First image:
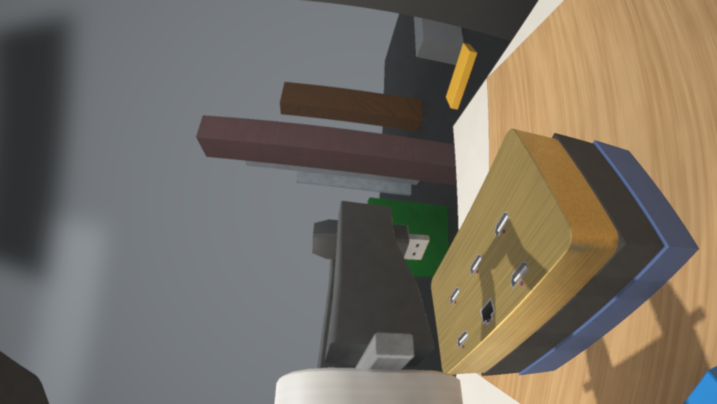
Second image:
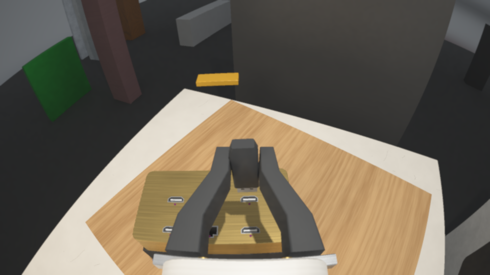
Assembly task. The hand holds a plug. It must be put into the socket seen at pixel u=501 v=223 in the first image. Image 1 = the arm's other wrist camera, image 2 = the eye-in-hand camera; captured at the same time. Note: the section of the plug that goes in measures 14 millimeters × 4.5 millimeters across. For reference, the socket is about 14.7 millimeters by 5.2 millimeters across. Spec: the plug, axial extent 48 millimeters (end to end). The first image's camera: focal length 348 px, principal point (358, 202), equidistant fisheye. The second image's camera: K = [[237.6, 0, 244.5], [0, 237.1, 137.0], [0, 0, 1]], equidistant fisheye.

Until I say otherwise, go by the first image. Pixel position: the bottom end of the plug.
(424, 246)
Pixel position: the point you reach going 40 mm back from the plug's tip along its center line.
(332, 239)
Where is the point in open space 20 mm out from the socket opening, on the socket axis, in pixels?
(466, 220)
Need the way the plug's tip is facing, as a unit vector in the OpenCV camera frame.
[0.99, 0.08, 0.08]
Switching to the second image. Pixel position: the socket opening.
(249, 198)
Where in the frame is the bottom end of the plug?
(247, 189)
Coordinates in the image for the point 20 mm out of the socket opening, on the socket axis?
(248, 187)
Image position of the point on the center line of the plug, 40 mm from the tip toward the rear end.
(243, 153)
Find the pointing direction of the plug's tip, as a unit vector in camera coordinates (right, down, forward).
[0.06, 0.71, 0.71]
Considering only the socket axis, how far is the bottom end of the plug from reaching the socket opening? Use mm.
44 mm
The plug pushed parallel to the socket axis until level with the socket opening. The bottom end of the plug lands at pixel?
(248, 216)
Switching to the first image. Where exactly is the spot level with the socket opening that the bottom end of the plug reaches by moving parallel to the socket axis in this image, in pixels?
(509, 252)
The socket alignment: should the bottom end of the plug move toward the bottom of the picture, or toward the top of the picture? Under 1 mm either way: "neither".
Up
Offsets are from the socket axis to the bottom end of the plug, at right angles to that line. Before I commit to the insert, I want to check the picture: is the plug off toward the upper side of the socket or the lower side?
It's off toward the lower side in the picture.
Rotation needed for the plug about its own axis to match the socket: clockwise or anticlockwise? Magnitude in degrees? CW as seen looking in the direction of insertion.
Anticlockwise, 1°
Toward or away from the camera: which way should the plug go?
Away from the camera
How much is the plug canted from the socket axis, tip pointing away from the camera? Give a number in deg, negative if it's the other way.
-2
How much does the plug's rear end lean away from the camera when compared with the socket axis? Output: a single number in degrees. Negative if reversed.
2
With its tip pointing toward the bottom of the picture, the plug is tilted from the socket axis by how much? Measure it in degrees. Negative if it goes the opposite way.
-1
